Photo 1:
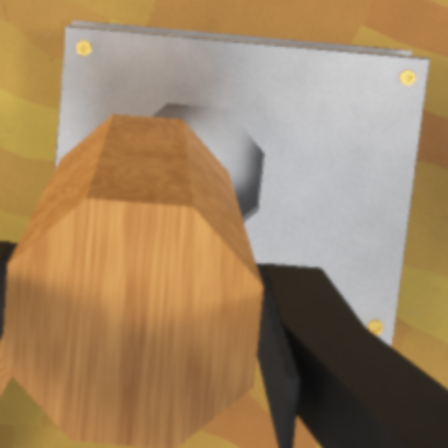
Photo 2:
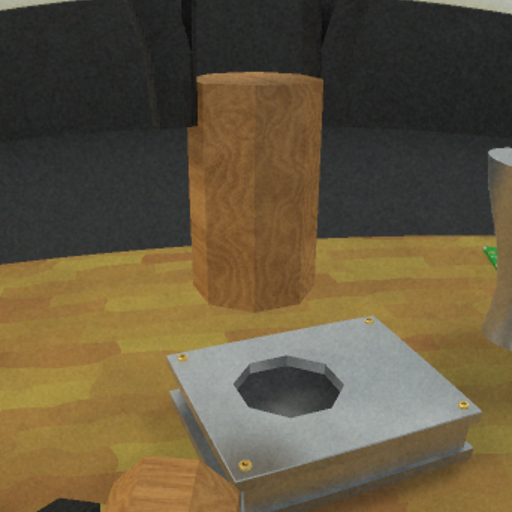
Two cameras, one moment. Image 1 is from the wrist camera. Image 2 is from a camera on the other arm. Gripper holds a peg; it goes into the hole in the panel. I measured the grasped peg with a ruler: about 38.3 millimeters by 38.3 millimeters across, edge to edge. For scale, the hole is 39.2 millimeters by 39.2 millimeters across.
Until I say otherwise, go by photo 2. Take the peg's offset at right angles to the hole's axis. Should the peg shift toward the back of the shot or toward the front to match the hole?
Toward the back

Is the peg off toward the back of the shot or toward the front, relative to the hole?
Toward the front

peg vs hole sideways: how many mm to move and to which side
13.3 mm, right

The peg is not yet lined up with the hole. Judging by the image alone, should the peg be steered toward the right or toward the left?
Toward the right

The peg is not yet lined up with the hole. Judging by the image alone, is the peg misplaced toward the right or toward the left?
Toward the left
